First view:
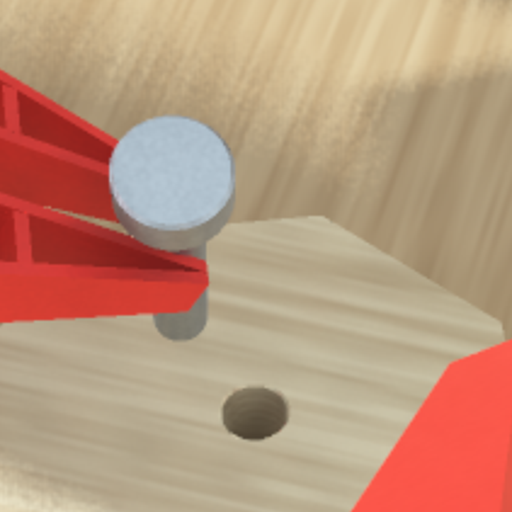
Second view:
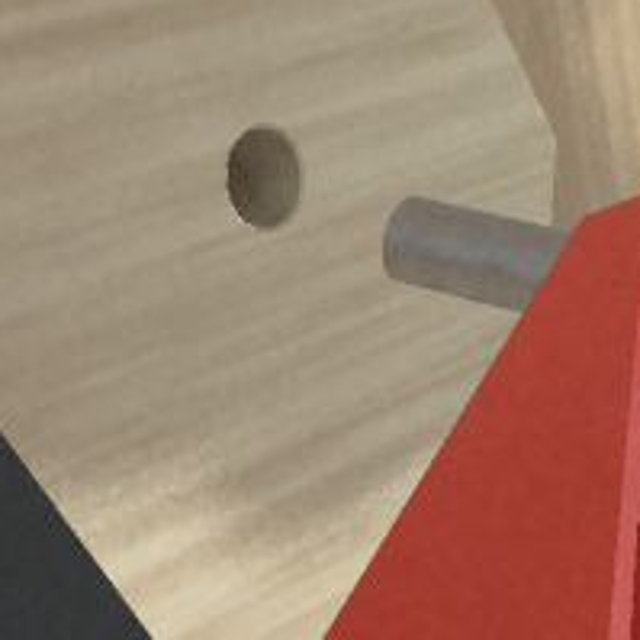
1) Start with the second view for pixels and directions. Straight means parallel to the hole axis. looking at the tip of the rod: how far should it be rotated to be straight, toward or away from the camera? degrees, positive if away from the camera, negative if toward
+10.3°
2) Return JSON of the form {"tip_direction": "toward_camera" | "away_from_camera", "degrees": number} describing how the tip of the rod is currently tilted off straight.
{"tip_direction": "toward_camera", "degrees": 10.3}
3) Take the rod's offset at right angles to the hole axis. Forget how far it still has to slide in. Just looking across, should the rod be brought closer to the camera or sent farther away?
farther away
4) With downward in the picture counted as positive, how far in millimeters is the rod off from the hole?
+5.8 mm
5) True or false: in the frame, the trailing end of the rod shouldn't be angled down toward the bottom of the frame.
True
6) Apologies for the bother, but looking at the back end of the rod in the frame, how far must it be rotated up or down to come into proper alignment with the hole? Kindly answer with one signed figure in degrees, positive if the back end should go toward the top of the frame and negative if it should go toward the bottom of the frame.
+13.4°
